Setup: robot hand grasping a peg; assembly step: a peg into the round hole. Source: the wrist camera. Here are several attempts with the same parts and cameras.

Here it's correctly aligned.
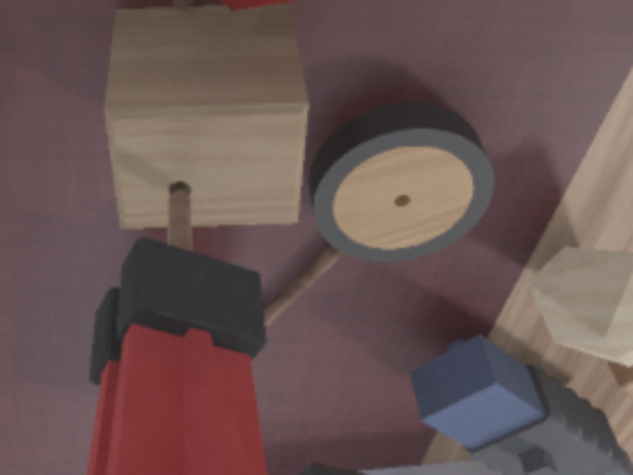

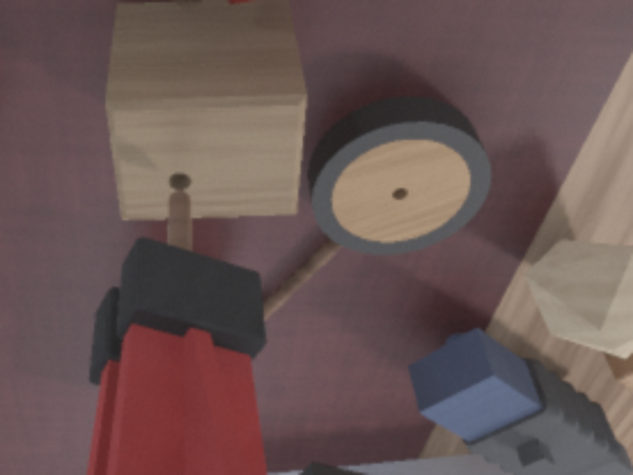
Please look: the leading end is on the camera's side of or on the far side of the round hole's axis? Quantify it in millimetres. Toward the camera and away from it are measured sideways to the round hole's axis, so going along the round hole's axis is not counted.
camera's side, 0.1 mm
